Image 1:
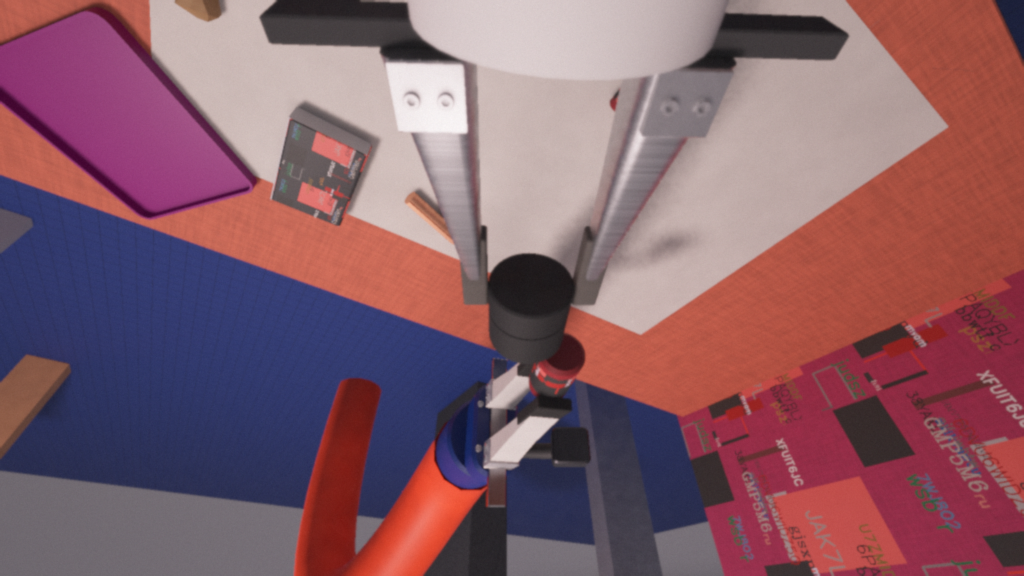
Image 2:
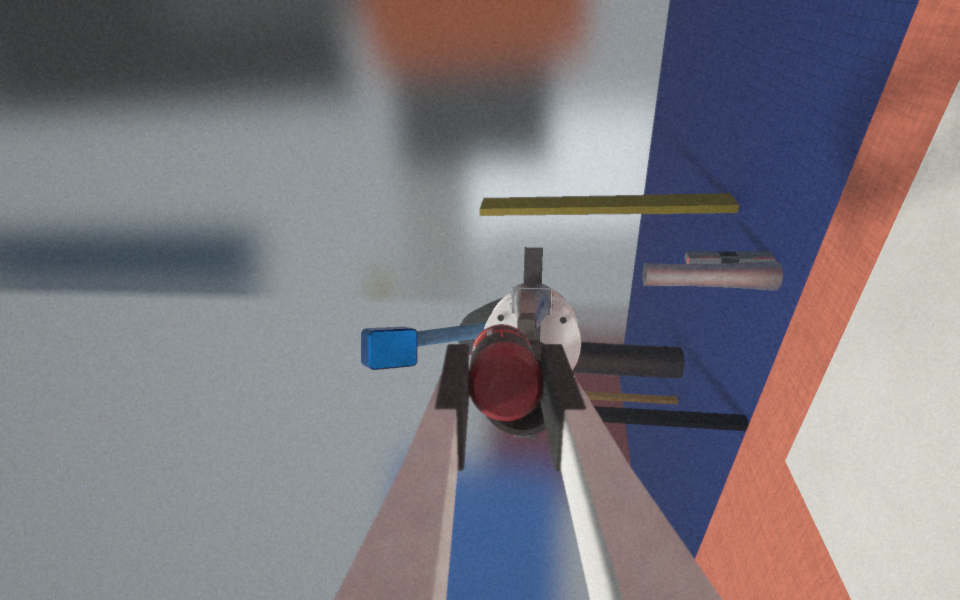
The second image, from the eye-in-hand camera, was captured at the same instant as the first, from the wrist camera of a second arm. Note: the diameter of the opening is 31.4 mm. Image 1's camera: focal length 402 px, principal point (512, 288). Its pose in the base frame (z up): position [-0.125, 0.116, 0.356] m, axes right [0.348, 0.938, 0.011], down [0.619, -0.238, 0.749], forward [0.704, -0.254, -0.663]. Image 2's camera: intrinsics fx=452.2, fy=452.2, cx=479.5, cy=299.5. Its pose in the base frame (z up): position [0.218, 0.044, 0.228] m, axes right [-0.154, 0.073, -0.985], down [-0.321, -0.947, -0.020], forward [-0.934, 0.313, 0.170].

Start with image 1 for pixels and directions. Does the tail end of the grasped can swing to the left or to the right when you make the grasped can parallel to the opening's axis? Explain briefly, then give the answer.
Leading end at (562, 351)
30 mm back along its center line: (552, 374)
If it were straight, that would be at (555, 380)
The difference has a component of 4.1 px to the left
At about 1.85 px/mm, that's 4.1 / 1.85 = 2.2 mm
Its tail end leans asin(2.2 / 30) = 4° that way, so its leading end points to the right
Answer: right

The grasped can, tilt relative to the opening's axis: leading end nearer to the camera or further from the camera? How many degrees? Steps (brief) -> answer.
Leading end at (562, 351)
30 mm back along its center line: (552, 374)
If it were straight, that would be at (555, 380)
The difference has a component of 5.4 px further from the camera
At about 1.65 px/mm, that's 5.4 / 1.65 = 3.3 mm
Its tail end leans asin(3.3 / 30) = 6° that way, so its leading end points nearer to the camera
Answer: 6° nearer

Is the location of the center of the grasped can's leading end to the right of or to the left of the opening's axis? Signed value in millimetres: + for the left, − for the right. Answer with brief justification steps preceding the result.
Leading end at (562, 351), opening at (525, 330)
Gap along the axis ≈ 6.0 mm
Pushed straight in, it lands at (564, 345)
Its miss has a component of 40.6 px to the right
Scale that way ≈ 2.1 px/mm
Offset = 40.6 / 2.1 = 19.3 mm
Answer: -19.3

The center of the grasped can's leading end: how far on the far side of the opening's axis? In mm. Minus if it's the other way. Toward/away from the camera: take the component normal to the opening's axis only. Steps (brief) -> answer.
Image 1: leading end at (562, 351), opening at (525, 330)
Image 2: leading end at (501, 351), opening at (521, 393)
Let g be the gap along the axis, d the offset away from image 1's camera, and s the offset to the right in image 1
s ≈ 19.4 mm
In image 1 it looks 8.0 mm out along the axis: 0.56 g - 0.83 d + 0.07 s = 8.0
In image 2 it looks -10.7 mm across the axis (right is positive): 0.93 d - 0.37 s = -10.7
Solving: g = 6.2 mm, d = -3.8 mm
Answer: -3.8
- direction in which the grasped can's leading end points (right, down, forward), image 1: [0.09, -0.54, -0.84]
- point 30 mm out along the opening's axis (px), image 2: (517, 416)
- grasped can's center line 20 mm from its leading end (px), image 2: (503, 364)
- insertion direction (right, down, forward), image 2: [0.14, -0.06, 0.99]
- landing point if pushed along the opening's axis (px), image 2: (502, 349)

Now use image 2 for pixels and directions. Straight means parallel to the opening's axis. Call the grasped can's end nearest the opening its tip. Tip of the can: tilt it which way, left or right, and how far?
7° to the right
